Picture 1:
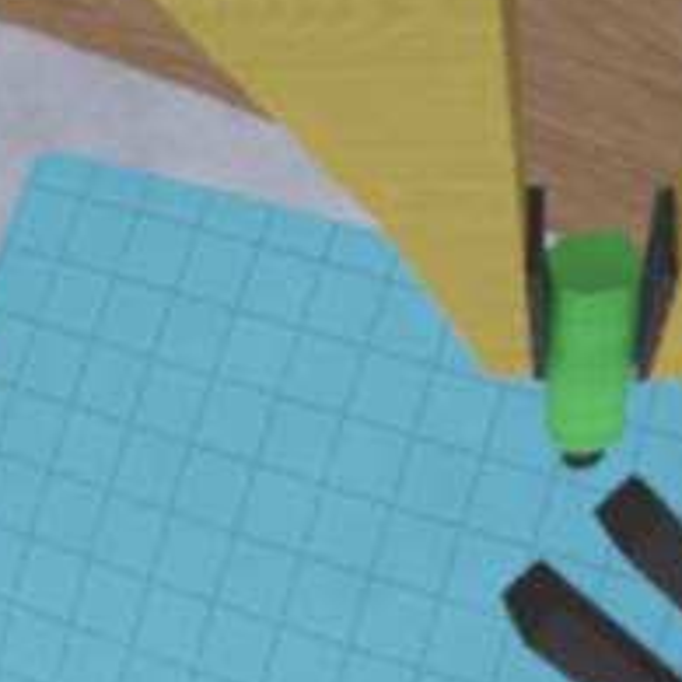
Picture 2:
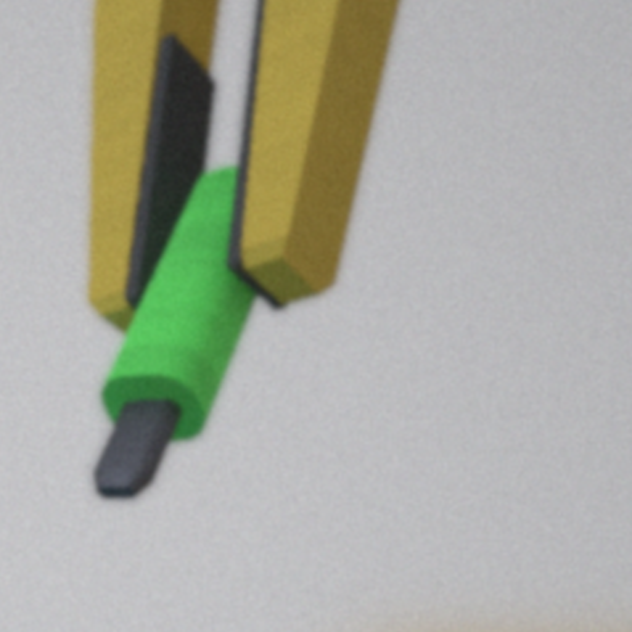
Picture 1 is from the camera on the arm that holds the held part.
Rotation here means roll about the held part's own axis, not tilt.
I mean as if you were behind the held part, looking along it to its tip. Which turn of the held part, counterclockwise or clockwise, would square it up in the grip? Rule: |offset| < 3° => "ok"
Clockwise

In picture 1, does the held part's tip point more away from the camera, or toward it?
Away
